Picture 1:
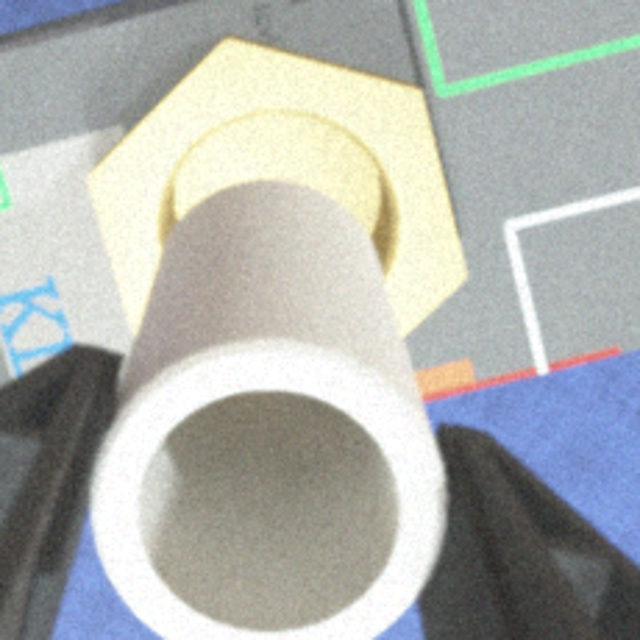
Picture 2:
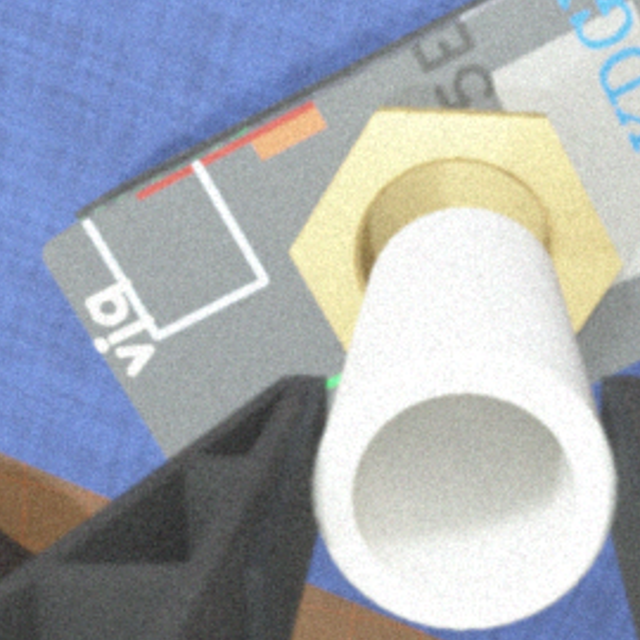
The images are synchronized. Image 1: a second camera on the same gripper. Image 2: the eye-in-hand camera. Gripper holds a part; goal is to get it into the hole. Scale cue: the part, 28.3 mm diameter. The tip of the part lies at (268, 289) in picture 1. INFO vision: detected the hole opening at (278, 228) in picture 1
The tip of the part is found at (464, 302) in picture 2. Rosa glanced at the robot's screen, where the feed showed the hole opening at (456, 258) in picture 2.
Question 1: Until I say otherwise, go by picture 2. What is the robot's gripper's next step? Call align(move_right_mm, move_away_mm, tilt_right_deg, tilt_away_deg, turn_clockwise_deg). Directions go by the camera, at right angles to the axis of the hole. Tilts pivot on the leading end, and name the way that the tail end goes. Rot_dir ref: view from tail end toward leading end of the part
align(-1.3, 1.0, 0, 0, 0)

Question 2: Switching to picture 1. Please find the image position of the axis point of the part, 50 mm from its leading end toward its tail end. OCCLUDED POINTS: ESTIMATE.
(268, 485)

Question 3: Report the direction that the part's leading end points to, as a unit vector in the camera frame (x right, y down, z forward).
[0.00, -0.18, 0.98]

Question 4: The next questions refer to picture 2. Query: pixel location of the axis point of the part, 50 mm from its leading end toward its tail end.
(464, 473)

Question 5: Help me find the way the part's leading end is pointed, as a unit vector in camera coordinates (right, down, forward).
[0.00, -0.18, 0.98]

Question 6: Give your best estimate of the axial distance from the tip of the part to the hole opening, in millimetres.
25.3 mm

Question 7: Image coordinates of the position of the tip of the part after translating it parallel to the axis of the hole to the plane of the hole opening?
(464, 253)

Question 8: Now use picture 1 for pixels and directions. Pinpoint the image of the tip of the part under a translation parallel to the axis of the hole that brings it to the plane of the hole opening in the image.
(267, 232)
